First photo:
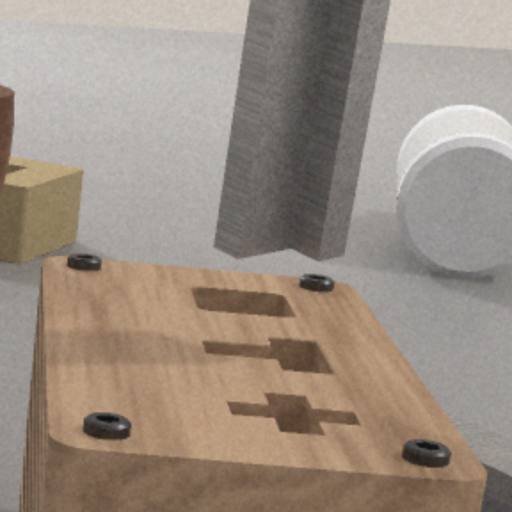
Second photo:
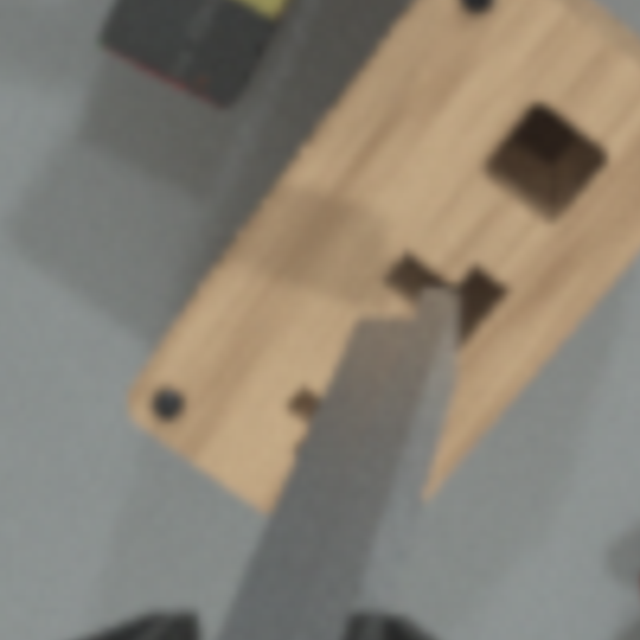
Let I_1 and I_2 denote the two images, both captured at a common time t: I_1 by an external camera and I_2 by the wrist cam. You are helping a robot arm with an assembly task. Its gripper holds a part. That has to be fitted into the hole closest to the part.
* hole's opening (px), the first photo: (265, 351)
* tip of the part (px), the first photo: (266, 245)
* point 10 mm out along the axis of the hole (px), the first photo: (276, 265)
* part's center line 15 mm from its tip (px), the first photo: (287, 113)
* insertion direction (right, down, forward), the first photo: [-0.09, 0.95, 0.31]
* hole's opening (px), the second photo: (435, 298)
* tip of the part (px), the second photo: (408, 333)
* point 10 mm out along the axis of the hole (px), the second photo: (429, 324)
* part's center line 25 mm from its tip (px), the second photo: (369, 436)
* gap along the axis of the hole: 13 mm
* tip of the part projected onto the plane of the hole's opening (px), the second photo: (416, 300)
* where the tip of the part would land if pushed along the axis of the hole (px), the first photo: (251, 354)
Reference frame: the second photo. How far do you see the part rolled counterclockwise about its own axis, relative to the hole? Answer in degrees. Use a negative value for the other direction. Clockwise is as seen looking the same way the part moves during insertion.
+37
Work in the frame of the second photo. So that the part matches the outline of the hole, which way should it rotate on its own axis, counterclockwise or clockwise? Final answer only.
clockwise
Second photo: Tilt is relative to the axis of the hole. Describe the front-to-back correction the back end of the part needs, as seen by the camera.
Leaning toward the camera
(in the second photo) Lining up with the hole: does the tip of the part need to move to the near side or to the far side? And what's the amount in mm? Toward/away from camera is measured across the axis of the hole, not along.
1 mm to the near side
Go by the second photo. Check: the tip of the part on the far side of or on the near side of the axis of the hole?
far side
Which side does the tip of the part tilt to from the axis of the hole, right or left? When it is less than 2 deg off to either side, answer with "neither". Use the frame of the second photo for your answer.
right
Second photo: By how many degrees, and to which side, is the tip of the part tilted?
3° to the right
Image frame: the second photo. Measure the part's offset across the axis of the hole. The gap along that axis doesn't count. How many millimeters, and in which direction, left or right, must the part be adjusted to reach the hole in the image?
2 mm, right
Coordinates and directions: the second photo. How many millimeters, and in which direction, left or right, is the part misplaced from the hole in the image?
2 mm, left
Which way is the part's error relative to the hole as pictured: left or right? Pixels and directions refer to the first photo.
Left
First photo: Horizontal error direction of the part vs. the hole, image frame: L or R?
L
